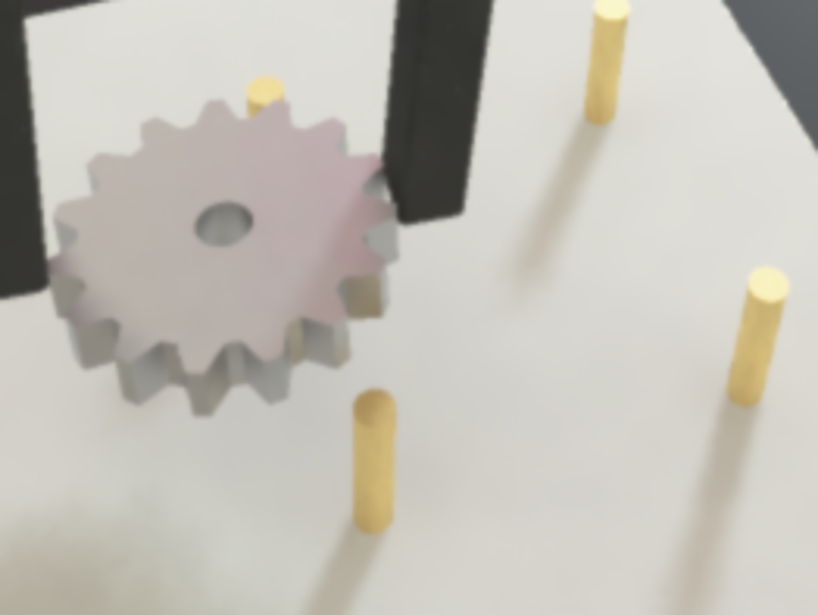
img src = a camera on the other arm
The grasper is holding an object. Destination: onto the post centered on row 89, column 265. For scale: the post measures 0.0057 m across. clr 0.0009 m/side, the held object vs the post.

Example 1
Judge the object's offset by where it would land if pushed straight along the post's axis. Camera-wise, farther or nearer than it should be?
Nearer

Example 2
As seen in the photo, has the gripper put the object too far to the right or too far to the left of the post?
It has put it too far to the left.

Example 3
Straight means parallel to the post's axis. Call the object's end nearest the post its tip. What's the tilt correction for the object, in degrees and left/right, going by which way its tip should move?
2.8° left

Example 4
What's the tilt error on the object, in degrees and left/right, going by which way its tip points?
2.8° right

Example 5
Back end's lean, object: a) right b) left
b

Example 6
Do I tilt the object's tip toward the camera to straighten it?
No.

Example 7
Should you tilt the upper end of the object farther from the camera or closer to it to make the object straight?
closer

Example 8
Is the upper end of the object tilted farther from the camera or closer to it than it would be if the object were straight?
farther
